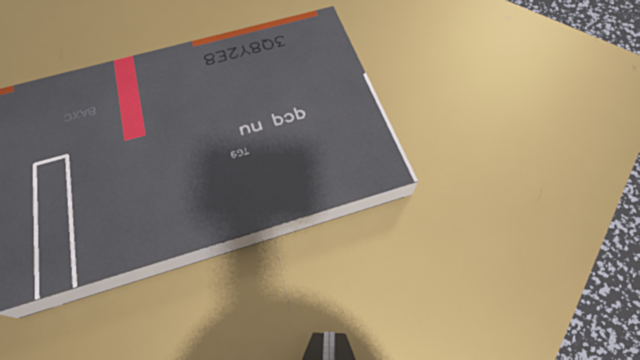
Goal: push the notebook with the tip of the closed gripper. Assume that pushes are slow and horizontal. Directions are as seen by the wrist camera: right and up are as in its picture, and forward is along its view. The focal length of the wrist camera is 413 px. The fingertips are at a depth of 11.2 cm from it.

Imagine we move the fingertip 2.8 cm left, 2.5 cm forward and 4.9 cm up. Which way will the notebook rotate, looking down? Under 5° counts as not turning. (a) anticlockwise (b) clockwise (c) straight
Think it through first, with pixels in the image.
The push goes from [329, 351] to [242, 172].
In the image, it goes mostly up.
The center of mass is at [198, 140].
The push's line passes right of the center of mass.
Pushing up, right of the center of mass, turns it counterclockwise.
Answer: a

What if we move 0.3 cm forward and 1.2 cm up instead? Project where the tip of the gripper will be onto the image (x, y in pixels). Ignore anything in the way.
[328, 302]
